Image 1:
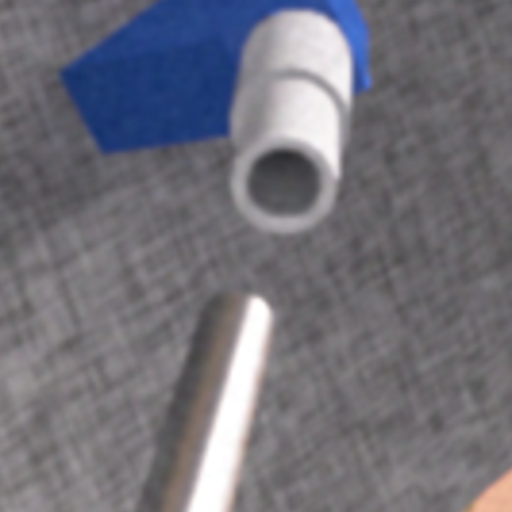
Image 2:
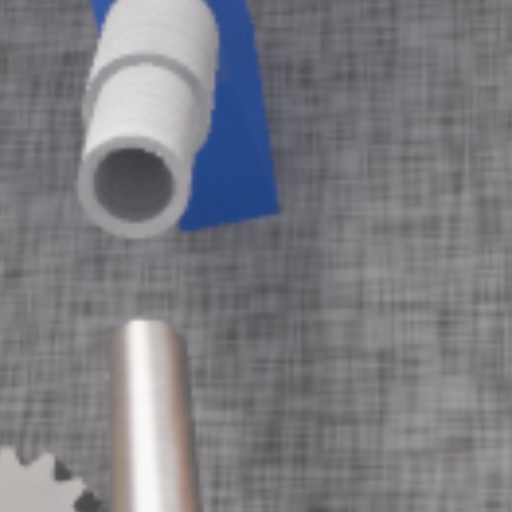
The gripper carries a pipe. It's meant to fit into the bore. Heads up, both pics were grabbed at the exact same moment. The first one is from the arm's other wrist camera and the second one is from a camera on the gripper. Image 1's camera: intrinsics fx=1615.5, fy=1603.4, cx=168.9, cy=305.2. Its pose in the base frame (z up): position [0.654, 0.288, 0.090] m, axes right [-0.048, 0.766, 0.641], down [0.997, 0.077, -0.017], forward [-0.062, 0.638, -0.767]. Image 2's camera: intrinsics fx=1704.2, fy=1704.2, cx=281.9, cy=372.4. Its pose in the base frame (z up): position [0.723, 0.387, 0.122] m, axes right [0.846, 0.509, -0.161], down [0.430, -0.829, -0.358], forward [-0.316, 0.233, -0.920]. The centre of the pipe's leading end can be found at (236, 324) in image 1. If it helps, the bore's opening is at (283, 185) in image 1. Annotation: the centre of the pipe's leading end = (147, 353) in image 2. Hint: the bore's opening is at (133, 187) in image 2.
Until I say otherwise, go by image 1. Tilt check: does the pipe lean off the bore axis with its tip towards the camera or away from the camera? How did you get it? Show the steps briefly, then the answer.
If it were straight, the pipe would be seen about 26° from end-on
It's seen about 34° from end-on
Its tail end leans 34 - 26 = 8° away from the camera, so its tip points towards the camera
Answer: towards

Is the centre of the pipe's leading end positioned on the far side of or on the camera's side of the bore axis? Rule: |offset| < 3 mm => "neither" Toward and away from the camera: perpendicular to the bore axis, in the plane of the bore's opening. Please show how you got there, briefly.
Image 1: tip at (236, 324), bore at (283, 185)
Image 2: tip at (147, 353), bore at (133, 187)
Let g be the gap along the axis, d the offset away from image 1's camera, and s the offset to the right in image 1
s ≈ -4.2 mm
In image 1 it looks 18.6 mm out along the axis: 0.36 g + 0.93 d + 0.02 s = 18.6
In image 2 it looks 5.3 mm across the axis (right is positive): 0.99 d + 0.12 s = 5.3
Solving: g = 36.8 mm, d = 5.9 mm
Answer: far side

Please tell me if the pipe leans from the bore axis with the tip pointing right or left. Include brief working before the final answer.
Tip at (236, 324)
30 mm back along its center line: (196, 465)
If it were straight, that would be at (219, 440)
The difference has a component of 20.3 px left
At about 8.8 px/mm, that's 20.3 / 8.8 = 2.3 mm
Its tail end leans asin(2.3 / 30) = 4° that way, so its tip points right
Answer: right
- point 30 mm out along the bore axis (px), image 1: (275, 267)
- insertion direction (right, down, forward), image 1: [0.10, -0.43, 0.90]
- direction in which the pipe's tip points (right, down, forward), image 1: [0.19, -0.53, 0.83]
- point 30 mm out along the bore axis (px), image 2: (114, 285)
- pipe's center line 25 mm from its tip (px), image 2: (154, 486)
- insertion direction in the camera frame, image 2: [0.00, -0.50, 0.87]
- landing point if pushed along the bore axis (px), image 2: (164, 226)
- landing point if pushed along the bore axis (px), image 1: (251, 218)
